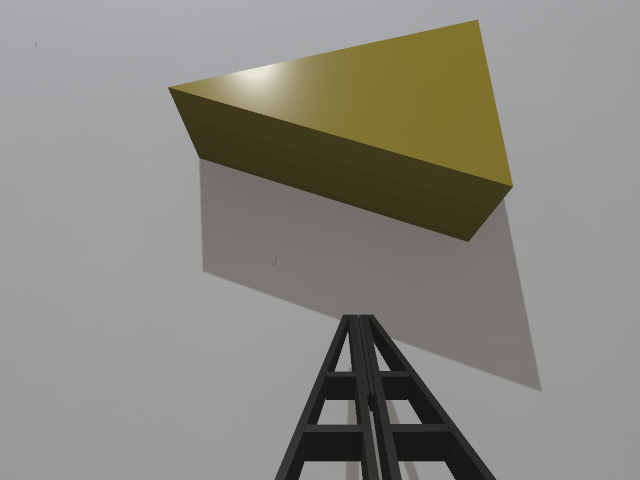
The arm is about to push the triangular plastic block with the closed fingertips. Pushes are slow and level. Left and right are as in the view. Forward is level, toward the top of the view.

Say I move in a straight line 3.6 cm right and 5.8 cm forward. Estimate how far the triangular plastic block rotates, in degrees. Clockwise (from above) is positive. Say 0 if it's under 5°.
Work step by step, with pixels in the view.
The push goes from (357, 322) to (462, 141).
In the view, it goes mostly up.
The center of mass is at (376, 130). Projected to the push's height, it's at (373, 146).
The push's line passes right of the center of mass.
Pushing up, right of the center of mass, turns it counterclockwise.
Answer: -40
